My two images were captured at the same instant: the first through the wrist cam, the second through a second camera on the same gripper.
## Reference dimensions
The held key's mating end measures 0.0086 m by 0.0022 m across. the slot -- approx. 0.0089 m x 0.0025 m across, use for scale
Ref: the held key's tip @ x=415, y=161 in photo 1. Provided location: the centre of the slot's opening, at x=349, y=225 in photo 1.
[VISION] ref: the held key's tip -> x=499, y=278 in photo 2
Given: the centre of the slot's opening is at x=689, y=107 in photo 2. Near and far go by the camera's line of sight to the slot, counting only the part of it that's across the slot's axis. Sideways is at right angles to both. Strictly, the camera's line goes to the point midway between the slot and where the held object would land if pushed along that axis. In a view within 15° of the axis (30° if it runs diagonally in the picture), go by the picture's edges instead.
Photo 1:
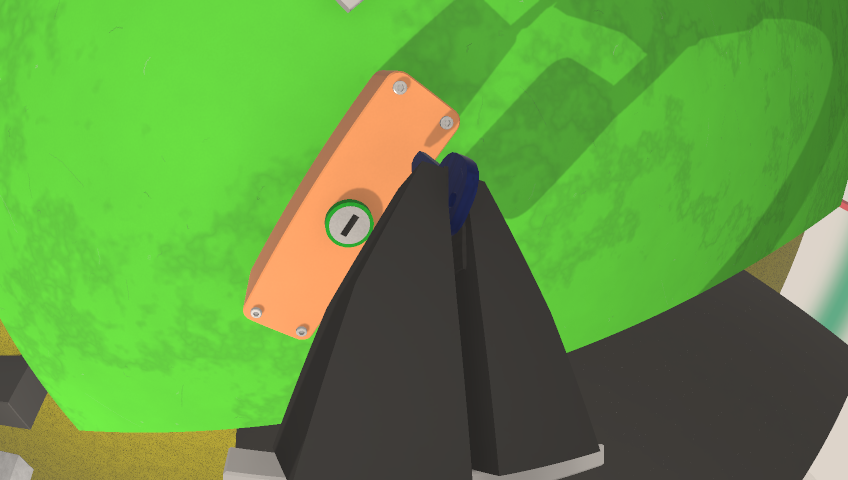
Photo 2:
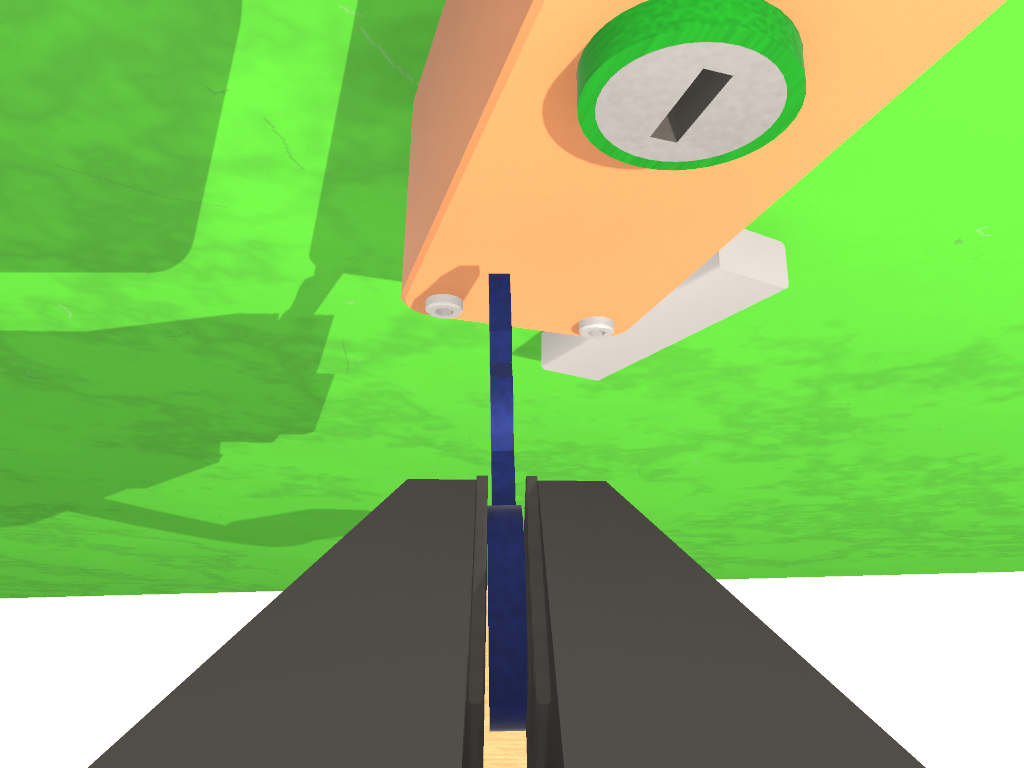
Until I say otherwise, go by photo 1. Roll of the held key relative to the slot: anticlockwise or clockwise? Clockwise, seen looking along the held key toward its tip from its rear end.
Anticlockwise
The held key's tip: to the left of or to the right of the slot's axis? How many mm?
30.9 mm right
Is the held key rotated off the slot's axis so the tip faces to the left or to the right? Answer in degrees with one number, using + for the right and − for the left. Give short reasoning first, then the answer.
Tip at x=415, y=161
30 mm back along its center line: x=443, y=187
If it were straight, that would be at x=446, y=189
The difference has a component of 1.9 px to the left
At about 3.7 px/mm, that's 1.9 / 3.7 = 0.5 mm
Its rear end leans asin(0.5 / 30) = 1° that way, so its tip points to the right
Final answer: +1
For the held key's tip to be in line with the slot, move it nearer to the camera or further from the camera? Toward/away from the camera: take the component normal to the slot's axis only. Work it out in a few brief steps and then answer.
Photo 1: tip at x=415, y=161, slot at x=349, y=225
Photo 2: tip at x=499, y=278, slot at x=689, y=107
Let g be the gap along the axis, d the offset away from photo 1's camera, and s the offset to the right in photo 1
s ≈ 30.9 mm
In photo 1 it looks -15.1 mm out along the axis: 0.42 g + 0.87 d - 0.26 s = -15.1
In photo 2 it looks 15.2 mm out along the axis: 0.81 g - 0.5 d + 0.32 s = 15.2
Solving: g = 1.2 mm, d = -8.7 mm
Final answer: Further
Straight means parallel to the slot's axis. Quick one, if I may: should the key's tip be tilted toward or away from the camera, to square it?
Toward
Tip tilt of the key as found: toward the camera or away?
As found, the tip is tilted 2° away from the camera.
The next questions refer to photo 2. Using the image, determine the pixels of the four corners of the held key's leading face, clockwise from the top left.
x=488, y=273, x=509, y=273, x=509, y=283, x=488, y=283
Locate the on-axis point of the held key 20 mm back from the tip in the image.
x=502, y=458
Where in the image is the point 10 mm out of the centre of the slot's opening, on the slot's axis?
x=695, y=221
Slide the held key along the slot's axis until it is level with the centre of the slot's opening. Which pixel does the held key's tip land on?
x=499, y=269
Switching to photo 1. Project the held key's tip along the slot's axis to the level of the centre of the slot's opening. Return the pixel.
x=414, y=160
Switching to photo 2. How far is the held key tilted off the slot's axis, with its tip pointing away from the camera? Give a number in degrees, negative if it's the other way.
-1
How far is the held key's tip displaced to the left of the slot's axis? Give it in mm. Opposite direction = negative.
+17.3
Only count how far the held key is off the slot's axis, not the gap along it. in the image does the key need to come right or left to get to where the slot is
right
